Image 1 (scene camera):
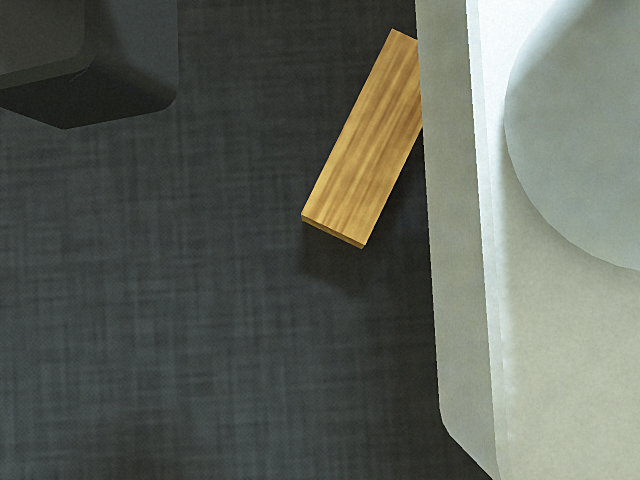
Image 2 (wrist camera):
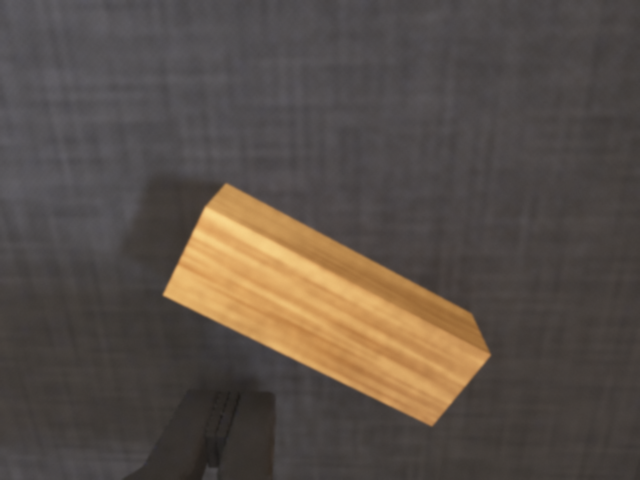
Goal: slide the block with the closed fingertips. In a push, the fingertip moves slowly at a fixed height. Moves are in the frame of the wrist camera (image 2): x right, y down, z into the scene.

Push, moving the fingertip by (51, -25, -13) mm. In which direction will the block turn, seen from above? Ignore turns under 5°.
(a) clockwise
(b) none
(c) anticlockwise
c

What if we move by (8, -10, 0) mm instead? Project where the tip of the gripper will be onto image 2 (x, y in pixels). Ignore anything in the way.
(264, 366)

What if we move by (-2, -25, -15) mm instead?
(212, 320)

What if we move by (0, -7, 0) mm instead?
(231, 380)
